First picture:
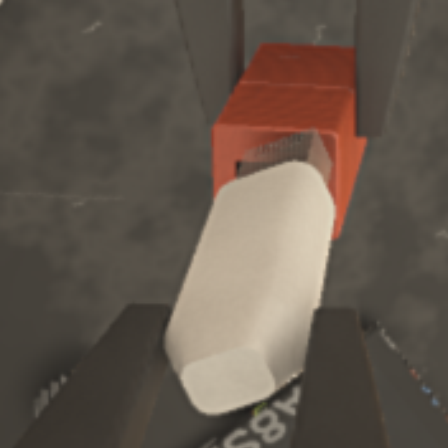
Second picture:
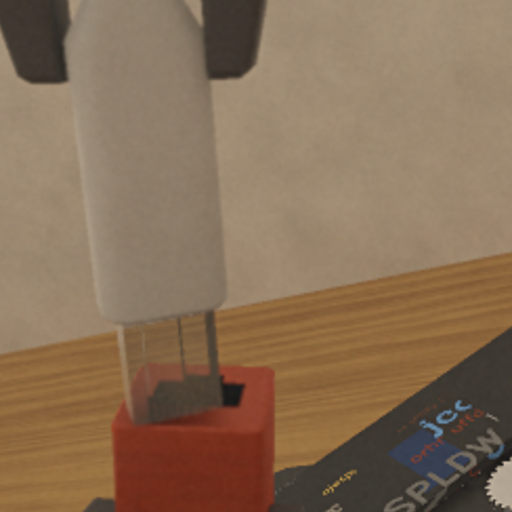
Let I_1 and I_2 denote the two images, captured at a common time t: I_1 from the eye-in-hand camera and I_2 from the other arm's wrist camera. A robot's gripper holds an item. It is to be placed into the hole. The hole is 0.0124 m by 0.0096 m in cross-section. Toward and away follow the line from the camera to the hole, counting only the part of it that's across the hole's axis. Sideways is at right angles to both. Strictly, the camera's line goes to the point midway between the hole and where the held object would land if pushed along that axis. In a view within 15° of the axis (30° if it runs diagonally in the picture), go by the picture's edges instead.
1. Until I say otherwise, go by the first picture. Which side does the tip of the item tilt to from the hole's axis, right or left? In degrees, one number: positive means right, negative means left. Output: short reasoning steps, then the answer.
Tip at (289, 156)
50 mm back along its center line: (234, 356)
If it were straight, that would be at (205, 359)
The difference has a component of 26.2 px right
At about 8.75 px/mm, that's 26.2 / 8.75 = 3.0 mm
Its rear end leans asin(3.0 / 50) = 3° that way, so its tip points left
Answer: -3
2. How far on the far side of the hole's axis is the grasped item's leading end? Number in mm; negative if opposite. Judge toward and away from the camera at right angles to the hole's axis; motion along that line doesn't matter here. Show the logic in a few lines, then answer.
The first picture: tip at (289, 156), hole at (275, 184)
The second picture: tip at (174, 407), hole at (198, 393)
Let g be the gap along the axis, d the offset away from the first picture's camera, and s the offset to the right in the first picture
s ≈ 0.3 mm
In the first picture it looks -4.6 mm out along the axis: 0.52 g + 0.86 d = -4.6
In the second picture it looks -1.7 mm out along the axis: 0.89 g + 0.39 d + 0.23 s = -1.7
Solving: g = 0.5 mm, d = -5.6 mm
Answer: -5.6
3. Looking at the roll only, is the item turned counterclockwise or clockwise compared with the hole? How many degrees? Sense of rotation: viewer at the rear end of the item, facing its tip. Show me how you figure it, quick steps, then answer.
Across its tip, its midline runs from (254, 168) to (324, 144)
Matched to the hole, that would run from (251, 155) to (326, 157)
So it's rolled about 22° counterclockwise
Answer: 22° counterclockwise
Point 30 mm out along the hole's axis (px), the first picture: (229, 294)
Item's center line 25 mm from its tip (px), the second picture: (155, 228)
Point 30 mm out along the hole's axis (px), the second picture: (194, 183)
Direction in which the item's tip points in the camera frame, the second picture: [0.03, 0.95, 0.32]
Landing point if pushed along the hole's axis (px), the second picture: (174, 410)
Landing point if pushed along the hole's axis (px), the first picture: (289, 155)
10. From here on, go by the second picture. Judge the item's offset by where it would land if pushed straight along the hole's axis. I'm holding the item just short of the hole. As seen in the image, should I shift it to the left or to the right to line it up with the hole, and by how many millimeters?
To the right, 3.2 mm
